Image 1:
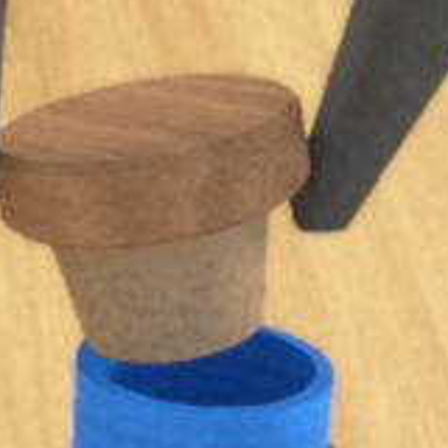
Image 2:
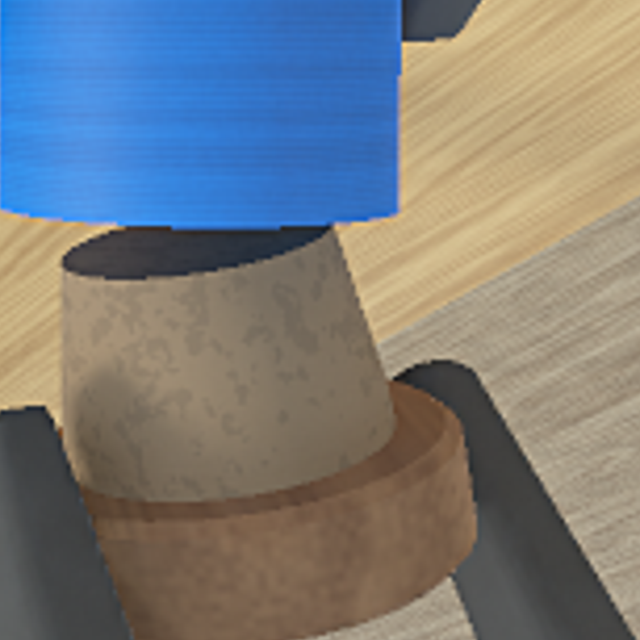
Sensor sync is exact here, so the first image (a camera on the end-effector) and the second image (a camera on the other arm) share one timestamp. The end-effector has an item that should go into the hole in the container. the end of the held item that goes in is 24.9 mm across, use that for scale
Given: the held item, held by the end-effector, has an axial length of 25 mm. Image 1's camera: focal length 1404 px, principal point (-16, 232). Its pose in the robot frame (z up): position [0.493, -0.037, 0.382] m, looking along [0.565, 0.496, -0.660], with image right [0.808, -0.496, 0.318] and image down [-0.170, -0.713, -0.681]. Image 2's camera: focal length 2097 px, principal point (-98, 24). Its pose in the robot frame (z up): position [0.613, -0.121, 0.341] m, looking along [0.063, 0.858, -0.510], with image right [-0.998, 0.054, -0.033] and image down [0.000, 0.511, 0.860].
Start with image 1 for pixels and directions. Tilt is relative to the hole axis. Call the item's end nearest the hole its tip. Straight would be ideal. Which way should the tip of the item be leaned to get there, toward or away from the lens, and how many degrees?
Toward the lens, 3°
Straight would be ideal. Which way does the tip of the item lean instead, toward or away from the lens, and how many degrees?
Away from the lens, 3°
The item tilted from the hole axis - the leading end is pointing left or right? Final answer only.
Right
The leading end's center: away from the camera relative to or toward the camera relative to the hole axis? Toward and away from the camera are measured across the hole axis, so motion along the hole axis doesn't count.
Away
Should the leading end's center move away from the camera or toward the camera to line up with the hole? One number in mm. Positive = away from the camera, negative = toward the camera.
-3.2
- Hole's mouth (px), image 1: (203, 360)
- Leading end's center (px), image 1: (173, 323)
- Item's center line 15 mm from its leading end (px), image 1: (154, 202)
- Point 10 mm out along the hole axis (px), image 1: (208, 278)
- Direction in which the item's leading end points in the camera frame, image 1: [0.19, 0.93, 0.32]
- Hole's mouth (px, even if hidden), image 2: (196, 206)
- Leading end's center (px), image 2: (195, 240)
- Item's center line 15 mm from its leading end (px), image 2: (226, 429)
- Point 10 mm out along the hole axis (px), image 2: (195, 341)
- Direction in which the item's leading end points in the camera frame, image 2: [-0.18, -0.98, -0.10]
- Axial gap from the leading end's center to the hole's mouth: 3.1 mm
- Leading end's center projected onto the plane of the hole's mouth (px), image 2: (195, 200)
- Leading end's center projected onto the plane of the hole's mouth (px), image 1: (172, 347)
